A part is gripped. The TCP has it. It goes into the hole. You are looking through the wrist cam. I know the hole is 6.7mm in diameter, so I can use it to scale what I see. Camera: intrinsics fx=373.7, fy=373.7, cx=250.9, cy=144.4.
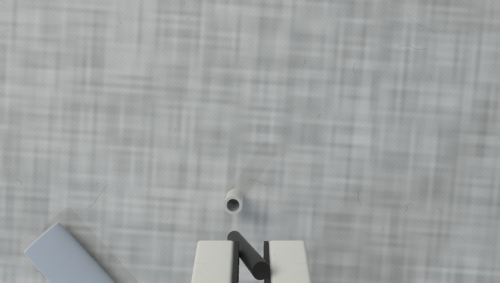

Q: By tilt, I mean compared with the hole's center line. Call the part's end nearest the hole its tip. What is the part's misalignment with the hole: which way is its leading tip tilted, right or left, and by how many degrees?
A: Left, 15 degrees
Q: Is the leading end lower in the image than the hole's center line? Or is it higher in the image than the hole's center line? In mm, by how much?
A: lower, 4.5 mm
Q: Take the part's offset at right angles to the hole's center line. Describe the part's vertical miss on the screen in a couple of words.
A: Too far down
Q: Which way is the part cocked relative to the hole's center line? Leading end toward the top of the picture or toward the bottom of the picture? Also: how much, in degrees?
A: down, 1°
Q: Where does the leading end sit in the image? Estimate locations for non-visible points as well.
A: (234, 237)
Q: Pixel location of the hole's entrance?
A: (232, 205)
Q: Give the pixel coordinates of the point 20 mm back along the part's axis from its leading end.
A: (246, 252)
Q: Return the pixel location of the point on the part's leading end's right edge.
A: (241, 237)
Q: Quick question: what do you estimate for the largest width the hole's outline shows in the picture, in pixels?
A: 13 px
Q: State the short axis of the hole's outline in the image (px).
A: 12 px
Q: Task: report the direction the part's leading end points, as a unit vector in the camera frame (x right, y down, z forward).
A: [-0.26, -0.02, 0.96]
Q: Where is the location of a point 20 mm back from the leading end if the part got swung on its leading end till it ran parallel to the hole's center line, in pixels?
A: (231, 254)
